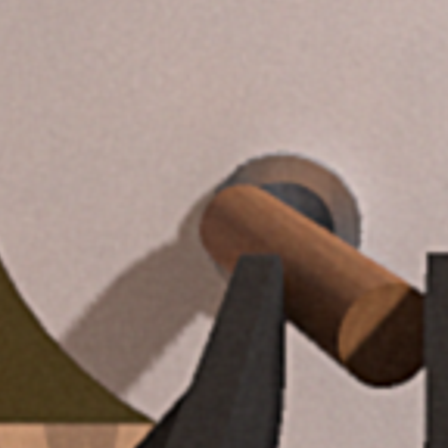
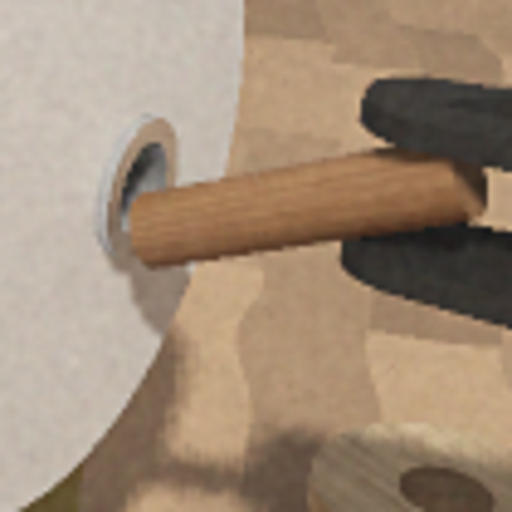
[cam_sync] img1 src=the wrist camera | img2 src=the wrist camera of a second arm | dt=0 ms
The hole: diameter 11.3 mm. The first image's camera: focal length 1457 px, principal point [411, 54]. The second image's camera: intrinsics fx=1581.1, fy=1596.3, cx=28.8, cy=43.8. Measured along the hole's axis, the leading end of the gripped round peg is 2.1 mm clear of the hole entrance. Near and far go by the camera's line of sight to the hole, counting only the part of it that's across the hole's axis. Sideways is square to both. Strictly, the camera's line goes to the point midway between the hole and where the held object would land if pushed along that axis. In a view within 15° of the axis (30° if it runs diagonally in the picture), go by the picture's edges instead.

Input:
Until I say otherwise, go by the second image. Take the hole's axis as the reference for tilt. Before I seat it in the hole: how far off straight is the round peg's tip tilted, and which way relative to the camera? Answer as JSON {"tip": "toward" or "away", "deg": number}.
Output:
{"tip": "away", "deg": 11}
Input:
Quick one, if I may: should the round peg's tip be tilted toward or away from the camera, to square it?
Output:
Toward
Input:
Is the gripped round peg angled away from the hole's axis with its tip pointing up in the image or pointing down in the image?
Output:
down
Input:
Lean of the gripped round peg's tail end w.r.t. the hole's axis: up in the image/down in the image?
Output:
up
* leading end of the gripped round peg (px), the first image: [240, 226]
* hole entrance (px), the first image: [283, 231]
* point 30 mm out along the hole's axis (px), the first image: [249, 319]
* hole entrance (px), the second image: [144, 188]
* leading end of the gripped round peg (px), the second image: [150, 231]
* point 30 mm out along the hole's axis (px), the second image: [382, 262]
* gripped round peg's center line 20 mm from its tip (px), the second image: [299, 204]
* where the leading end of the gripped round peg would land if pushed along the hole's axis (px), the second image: [135, 226]
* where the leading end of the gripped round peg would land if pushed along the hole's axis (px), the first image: [242, 221]
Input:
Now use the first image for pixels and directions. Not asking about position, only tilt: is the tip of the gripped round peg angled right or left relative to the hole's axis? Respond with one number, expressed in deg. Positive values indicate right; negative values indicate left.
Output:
-23
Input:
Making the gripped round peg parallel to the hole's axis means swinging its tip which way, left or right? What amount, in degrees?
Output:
23 degrees right
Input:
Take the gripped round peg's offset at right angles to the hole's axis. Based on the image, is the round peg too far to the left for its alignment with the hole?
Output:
Yes
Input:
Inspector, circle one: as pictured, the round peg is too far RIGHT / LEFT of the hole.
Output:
Left
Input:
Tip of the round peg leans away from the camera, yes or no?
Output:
Yes
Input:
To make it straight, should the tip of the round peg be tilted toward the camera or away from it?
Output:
The tip should be tilted 11° toward the camera.
